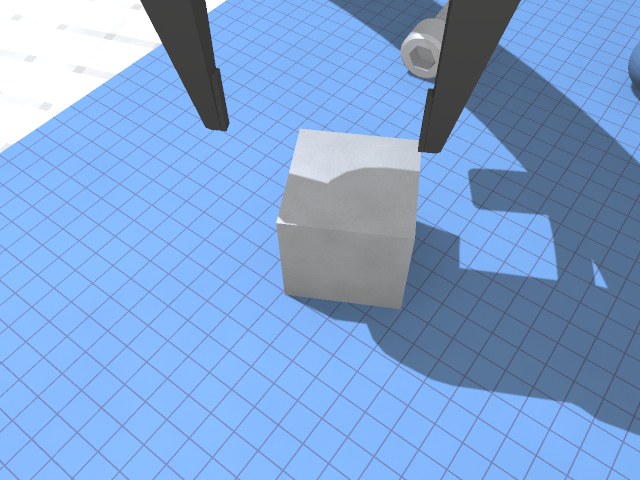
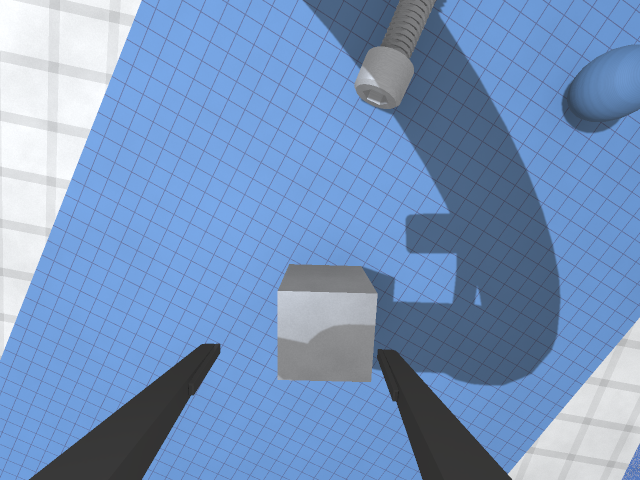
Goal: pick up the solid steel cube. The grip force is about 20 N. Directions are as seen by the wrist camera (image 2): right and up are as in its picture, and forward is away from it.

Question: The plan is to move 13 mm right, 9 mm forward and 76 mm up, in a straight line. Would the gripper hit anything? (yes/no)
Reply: no

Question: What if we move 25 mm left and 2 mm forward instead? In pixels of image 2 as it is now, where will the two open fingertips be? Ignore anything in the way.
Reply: [171, 346] and [326, 351]

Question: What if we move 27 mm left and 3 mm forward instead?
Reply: [168, 344] and [321, 349]
